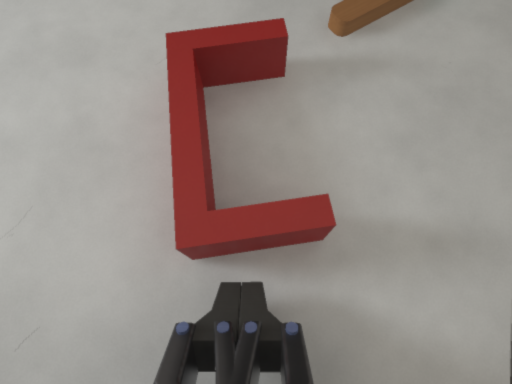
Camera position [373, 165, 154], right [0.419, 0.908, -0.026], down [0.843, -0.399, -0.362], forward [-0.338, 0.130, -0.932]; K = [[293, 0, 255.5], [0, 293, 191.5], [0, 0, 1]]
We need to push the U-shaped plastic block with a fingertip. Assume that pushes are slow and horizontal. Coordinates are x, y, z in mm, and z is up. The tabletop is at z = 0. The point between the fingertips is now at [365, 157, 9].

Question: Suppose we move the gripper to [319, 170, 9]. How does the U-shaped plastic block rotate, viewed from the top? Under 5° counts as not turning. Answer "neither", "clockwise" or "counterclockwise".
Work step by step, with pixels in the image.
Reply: The push goes from [242, 296] to [228, 200].
In the image, it goes mostly up.
The center of mass is at [220, 135]. Projected to the push's height, it's at [222, 141].
The push's line passes through the center of mass.
Pushing up, through the center of mass, slides it with almost no turn.
Answer: neither
